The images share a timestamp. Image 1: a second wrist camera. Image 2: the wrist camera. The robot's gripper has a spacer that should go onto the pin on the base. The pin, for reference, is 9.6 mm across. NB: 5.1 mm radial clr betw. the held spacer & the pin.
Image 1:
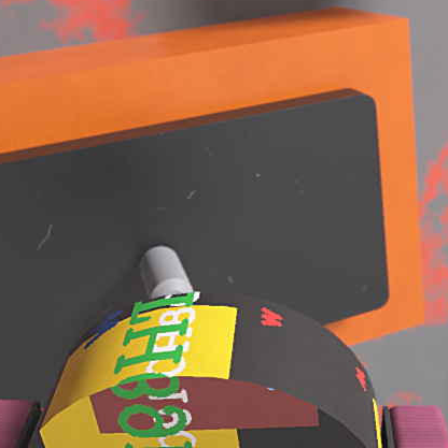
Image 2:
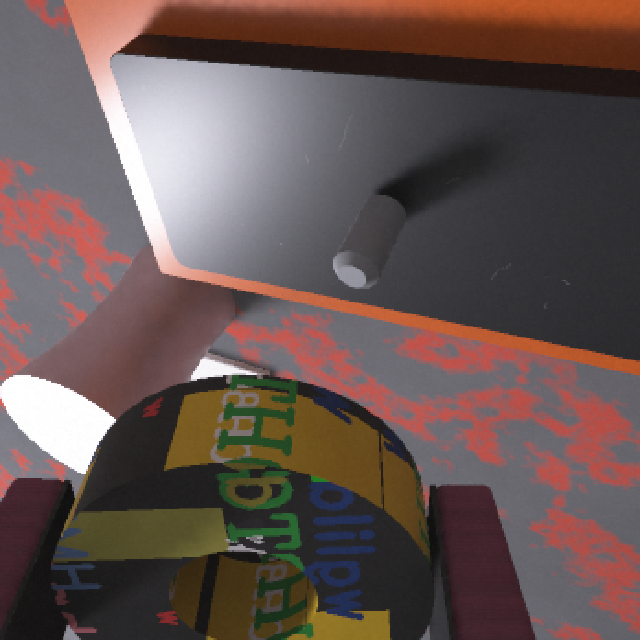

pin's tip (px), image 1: (173,302)
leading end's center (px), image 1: (216,415)
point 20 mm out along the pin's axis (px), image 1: (192,349)
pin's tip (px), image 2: (352,276)
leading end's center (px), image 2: (256,501)
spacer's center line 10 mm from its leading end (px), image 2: (248,561)
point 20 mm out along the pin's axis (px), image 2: (312,354)
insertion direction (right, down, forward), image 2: [0.37, -0.61, 0.70]
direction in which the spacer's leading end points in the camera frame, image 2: [0.02, -0.47, 0.88]
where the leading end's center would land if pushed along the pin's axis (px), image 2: (358,292)
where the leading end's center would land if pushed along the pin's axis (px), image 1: (166,287)

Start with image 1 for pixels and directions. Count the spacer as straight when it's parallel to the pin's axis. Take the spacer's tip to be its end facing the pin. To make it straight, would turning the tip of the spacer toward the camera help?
No

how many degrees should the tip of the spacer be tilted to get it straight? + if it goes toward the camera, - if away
-7°

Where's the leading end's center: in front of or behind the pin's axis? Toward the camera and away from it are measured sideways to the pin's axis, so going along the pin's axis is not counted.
in front

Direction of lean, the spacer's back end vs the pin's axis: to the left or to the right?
left

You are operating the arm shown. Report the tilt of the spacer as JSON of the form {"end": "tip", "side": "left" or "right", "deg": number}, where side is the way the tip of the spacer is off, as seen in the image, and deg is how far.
{"end": "tip", "side": "right", "deg": 23}

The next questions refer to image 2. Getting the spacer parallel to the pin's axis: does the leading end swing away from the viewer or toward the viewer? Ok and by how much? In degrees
19 degrees toward
